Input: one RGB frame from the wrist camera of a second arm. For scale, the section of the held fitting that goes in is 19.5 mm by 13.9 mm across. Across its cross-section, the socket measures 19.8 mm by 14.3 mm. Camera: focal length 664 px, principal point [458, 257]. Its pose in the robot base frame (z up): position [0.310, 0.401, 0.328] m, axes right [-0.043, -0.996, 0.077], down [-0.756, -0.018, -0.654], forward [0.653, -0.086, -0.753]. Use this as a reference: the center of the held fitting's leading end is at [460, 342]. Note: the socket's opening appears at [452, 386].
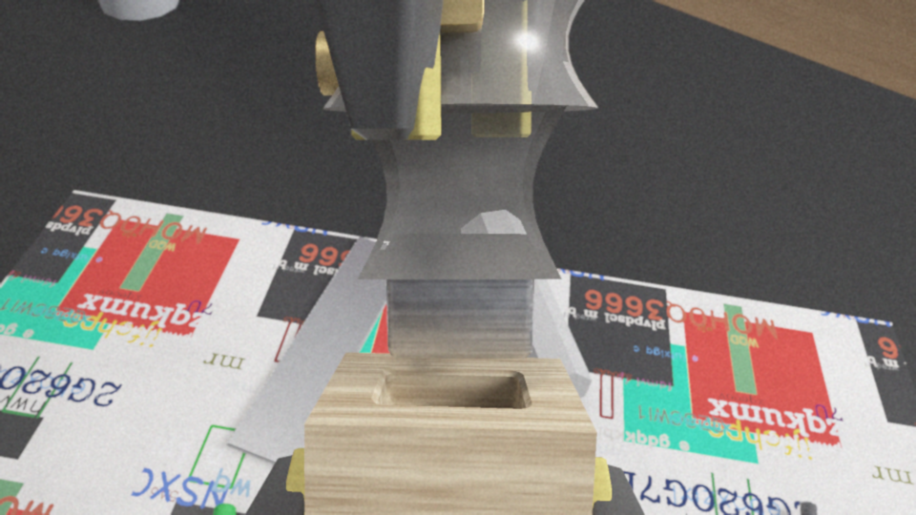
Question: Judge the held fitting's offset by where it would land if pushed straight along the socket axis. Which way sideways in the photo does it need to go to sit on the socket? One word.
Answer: left
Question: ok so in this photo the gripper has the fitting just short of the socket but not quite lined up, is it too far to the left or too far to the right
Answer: too far to the right
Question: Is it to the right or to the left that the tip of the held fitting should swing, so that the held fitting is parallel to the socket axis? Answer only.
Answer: Left
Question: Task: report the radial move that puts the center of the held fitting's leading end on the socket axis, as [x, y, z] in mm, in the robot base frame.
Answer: [-1.4, 1.2, 1.2]
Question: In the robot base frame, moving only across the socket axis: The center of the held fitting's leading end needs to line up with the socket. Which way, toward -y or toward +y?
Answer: +y
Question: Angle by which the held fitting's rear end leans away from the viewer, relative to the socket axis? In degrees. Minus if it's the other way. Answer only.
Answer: -2
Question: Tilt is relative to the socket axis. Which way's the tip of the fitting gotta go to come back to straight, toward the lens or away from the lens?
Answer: Toward
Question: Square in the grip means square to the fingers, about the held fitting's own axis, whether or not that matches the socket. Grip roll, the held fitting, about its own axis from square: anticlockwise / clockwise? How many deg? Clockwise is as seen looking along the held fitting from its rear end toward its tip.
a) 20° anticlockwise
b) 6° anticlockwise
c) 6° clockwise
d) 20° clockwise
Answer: a
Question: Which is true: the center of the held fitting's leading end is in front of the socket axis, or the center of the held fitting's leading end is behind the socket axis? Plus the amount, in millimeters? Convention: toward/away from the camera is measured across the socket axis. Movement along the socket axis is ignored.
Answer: 2.0 mm behind
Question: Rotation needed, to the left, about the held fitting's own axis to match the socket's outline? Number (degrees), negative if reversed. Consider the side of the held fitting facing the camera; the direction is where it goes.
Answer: -1
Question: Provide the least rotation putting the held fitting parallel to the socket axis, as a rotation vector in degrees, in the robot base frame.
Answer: [2, 2, -1]
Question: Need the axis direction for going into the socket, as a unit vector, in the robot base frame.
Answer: [-0.65, 0.00, -0.76]
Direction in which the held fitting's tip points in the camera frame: [0.00, 0.98, 0.18]
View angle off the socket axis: 70°
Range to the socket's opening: 9.5 cm
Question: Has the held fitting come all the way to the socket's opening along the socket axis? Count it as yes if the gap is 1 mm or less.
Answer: No
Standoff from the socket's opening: 5.8 mm
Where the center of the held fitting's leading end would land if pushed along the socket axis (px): [459, 381]
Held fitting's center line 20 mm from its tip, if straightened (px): [465, 202]
